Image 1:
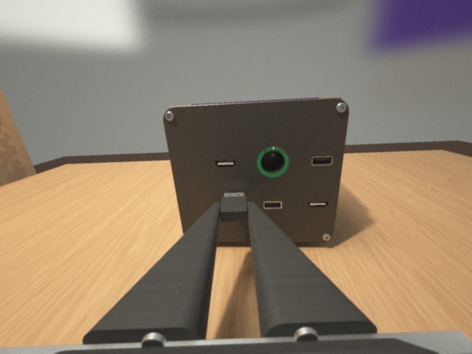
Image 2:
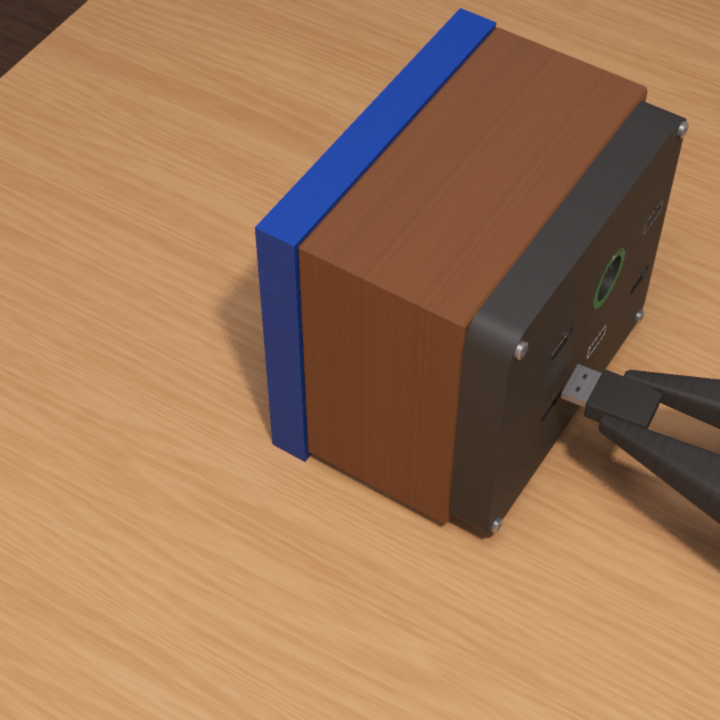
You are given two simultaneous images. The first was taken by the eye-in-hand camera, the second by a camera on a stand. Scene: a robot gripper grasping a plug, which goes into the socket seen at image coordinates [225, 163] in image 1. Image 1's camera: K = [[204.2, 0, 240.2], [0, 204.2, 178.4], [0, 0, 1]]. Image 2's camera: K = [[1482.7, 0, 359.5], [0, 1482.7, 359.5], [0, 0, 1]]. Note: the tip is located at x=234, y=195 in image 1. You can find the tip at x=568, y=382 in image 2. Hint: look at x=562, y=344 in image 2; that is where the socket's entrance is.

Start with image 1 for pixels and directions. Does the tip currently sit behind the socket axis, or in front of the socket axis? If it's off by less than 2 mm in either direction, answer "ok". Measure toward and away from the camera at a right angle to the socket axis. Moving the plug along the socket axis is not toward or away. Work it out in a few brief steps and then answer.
Image 1: tip at x=234, y=195, socket at x=225, y=163
Image 2: tip at x=568, y=382, socket at x=562, y=344
Let g be the gap along the axis, d the offset away from image 1's camera, and s the offset to the right in image 1
s ≈ 13.1 mm
In image 1 it looks 18.1 mm out along the axis: 0.31 g + 0.94 d - 0.14 s = 18.1
In image 2 it looks 7.4 mm out along the axis: 0.98 g + 0.12 d + 0.19 s = 7.4
Solving: g = 2.5 mm, d = 20.4 mm
So: Behind
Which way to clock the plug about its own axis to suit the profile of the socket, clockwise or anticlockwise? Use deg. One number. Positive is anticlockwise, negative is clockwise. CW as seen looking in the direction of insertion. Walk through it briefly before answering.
Across its tip, its midline runs from x=224, y=195 to x=243, y=195
Matched to the socket, that would run from x=224, y=196 to x=243, y=194
So it's rolled about 2° clockwise
So: 2
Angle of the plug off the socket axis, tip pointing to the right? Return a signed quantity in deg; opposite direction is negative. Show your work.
Tip at x=234, y=195
20 mm back along its center line: x=234, y=208
If it were straight, that would be at x=231, y=208
The difference has a component of 2.7 px to the right
At about 1.55 px/mm, that's 2.7 / 1.55 = 1.7 mm
Its rear end leans asin(1.7 / 20) = 5° that way, so its tip points to the left
So: -5
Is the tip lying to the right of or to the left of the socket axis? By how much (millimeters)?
Right, 13.1 mm
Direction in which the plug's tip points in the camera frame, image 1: [-0.03, -0.35, 0.94]
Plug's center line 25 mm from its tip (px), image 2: x=639, y=410
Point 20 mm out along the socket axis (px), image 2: x=618, y=371
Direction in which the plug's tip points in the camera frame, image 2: [-0.89, -0.36, 0.28]
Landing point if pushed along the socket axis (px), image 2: x=561, y=378
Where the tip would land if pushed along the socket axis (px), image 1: x=234, y=193
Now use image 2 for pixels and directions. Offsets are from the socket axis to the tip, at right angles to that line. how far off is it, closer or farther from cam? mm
farther, 21.9 mm
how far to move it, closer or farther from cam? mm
closer, 21.9 mm
